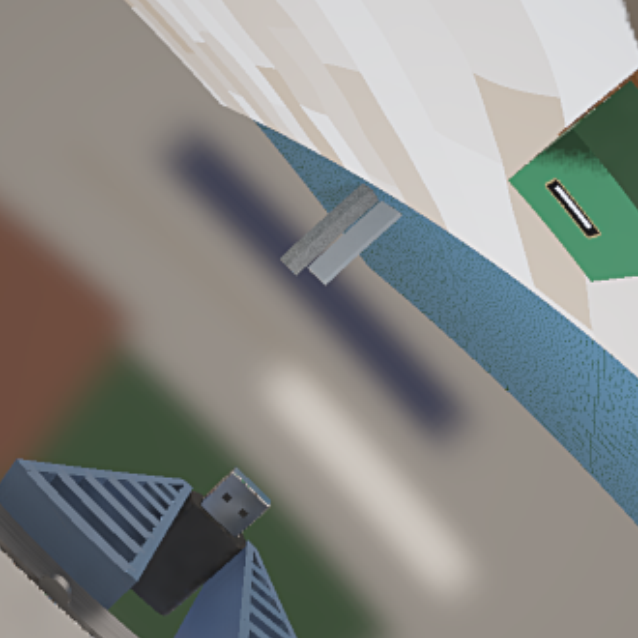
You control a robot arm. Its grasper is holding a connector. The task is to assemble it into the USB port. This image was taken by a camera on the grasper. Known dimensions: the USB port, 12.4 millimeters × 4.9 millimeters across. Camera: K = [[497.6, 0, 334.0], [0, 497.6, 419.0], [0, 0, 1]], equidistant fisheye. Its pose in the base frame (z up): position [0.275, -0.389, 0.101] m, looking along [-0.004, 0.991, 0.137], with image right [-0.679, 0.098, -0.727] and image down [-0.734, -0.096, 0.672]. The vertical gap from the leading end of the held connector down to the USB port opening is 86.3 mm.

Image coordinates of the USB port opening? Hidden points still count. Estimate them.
(573, 208)
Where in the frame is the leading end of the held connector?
(252, 486)
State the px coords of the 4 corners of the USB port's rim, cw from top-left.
(545, 185), (556, 179), (600, 233), (587, 237)
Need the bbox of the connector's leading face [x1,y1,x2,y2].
[233, 465, 271, 507]
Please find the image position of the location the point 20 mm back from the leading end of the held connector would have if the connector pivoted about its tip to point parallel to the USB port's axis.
(198, 537)
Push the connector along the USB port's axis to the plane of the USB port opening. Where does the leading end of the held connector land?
(525, 234)
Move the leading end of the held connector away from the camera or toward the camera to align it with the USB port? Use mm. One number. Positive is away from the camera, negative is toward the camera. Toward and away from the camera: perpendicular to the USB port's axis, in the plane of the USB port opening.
-26.2
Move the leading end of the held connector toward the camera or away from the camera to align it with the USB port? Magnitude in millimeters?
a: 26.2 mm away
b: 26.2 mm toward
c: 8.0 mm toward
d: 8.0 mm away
b
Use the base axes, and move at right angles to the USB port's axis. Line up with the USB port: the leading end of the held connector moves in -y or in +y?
-y
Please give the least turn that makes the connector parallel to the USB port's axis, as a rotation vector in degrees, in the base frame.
[-2, 0, 0]
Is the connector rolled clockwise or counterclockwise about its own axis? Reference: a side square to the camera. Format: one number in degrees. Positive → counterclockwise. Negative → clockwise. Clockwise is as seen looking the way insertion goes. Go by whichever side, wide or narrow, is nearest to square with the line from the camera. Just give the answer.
-8.8
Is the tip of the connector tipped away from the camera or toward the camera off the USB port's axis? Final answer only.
Away
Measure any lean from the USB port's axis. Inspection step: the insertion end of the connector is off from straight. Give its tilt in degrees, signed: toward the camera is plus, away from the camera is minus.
-1.8°
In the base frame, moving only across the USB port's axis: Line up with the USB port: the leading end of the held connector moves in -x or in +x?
-x
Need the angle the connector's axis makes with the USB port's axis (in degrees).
1.9
